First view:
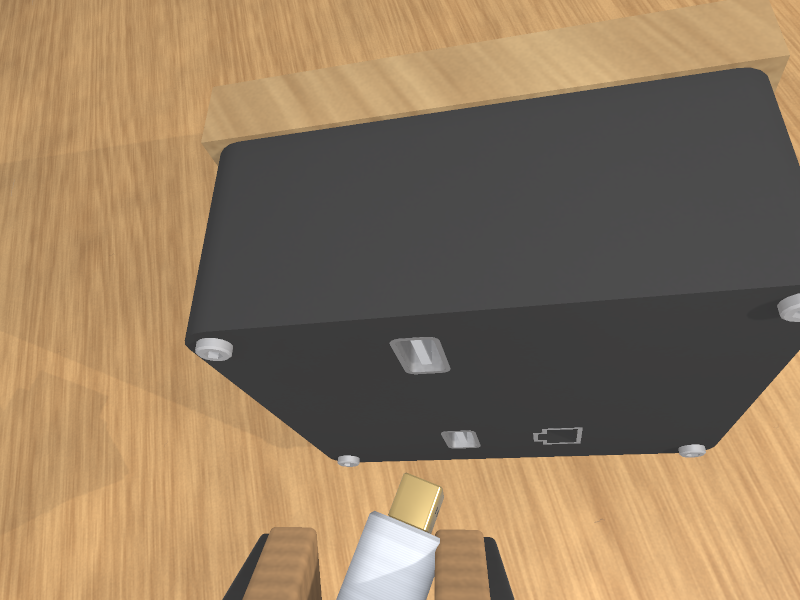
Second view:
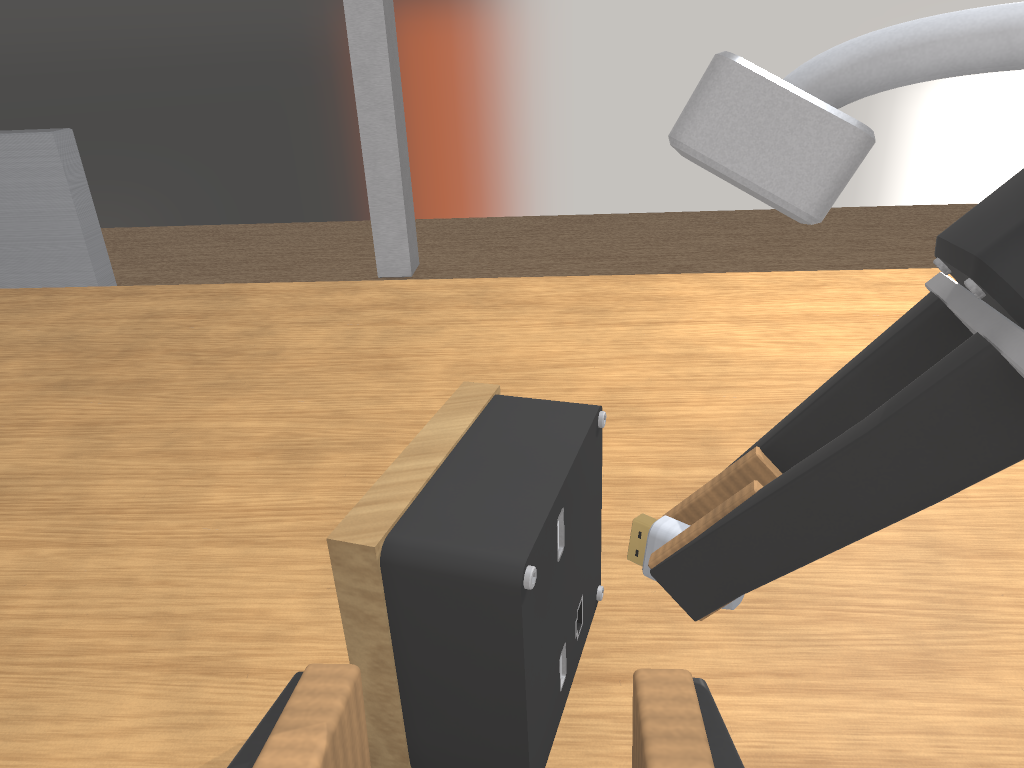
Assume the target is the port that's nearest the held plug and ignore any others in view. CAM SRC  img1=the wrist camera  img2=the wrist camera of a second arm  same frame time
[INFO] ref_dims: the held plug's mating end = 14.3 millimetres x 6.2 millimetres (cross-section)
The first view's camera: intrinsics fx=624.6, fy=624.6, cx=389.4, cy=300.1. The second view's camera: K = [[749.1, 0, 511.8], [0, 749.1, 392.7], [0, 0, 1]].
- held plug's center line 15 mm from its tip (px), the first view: (390, 581)
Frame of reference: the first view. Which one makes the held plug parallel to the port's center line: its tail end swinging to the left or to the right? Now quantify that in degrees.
right, 21°
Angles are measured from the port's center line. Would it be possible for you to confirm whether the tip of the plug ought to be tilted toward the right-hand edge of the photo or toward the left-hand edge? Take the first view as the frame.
It ought to be tilted toward the left-hand edge.
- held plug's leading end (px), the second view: (634, 536)
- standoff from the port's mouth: 23.0 mm
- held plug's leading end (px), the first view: (425, 484)
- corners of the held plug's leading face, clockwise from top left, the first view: (403, 471), (443, 487), (444, 496), (410, 482)
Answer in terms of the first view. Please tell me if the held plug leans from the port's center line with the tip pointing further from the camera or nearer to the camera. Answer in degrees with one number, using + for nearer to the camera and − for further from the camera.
6
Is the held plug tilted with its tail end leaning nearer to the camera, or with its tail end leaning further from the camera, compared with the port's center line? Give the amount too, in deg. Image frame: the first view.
further, 6°
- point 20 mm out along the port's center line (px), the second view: (623, 545)
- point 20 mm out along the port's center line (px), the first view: (421, 469)
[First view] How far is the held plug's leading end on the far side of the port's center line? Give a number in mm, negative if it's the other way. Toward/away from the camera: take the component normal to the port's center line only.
-3.2
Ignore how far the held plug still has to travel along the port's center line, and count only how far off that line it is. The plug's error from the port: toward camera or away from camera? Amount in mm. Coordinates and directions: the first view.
Toward camera, 3.2 mm.
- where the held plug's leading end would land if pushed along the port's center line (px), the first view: (425, 349)
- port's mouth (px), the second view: (560, 534)
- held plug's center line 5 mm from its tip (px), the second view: (648, 542)
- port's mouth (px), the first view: (421, 356)
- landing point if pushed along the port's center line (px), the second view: (561, 524)
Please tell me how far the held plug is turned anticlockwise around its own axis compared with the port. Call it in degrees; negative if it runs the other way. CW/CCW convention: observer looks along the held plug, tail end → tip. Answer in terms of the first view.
-9
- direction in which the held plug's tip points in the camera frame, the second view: [-0.77, -0.28, 0.57]
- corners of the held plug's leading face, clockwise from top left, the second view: (632, 519), (642, 512), (636, 552), (626, 560)
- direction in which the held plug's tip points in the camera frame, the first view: [0.37, -0.87, 0.32]
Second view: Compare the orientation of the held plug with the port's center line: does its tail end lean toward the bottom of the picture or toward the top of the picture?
down
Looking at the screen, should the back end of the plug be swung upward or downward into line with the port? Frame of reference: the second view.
upward
